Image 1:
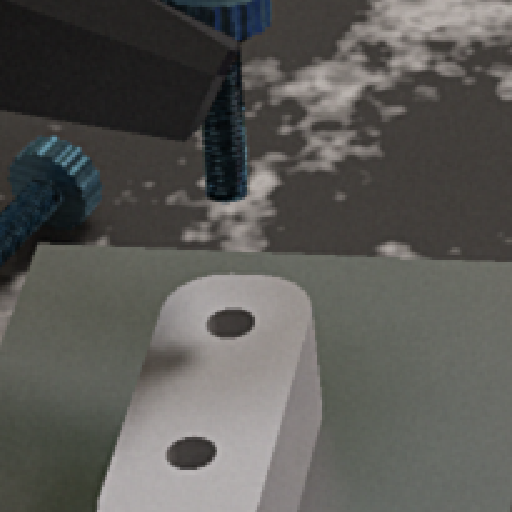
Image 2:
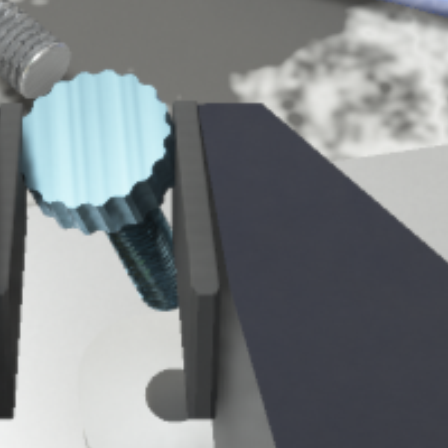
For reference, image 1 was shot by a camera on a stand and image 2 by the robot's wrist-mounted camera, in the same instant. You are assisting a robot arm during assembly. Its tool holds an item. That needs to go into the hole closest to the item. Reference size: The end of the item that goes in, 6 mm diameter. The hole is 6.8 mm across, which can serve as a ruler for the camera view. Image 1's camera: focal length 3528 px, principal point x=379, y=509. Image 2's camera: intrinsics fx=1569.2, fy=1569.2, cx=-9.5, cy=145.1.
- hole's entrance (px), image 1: x=230, y=323
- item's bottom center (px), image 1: x=227, y=194
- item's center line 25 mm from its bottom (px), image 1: x=217, y=19
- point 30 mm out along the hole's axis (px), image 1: x=207, y=146
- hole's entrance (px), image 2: x=174, y=395
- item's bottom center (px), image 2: x=167, y=287
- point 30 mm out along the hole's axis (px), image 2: x=168, y=264
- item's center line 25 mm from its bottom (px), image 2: x=103, y=162
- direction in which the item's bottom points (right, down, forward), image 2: [0.32, 0.52, 0.79]
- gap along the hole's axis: 22.1 mm
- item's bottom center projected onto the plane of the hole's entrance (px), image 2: x=172, y=380
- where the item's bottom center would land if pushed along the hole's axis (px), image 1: x=243, y=323
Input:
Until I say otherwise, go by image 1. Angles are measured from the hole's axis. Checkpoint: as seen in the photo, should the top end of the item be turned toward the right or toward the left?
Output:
left
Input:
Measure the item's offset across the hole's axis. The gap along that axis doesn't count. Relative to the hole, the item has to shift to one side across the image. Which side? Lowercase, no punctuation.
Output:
left
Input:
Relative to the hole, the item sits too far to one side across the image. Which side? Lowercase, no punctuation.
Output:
right
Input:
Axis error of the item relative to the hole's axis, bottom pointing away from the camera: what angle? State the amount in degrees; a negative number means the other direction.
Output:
-11
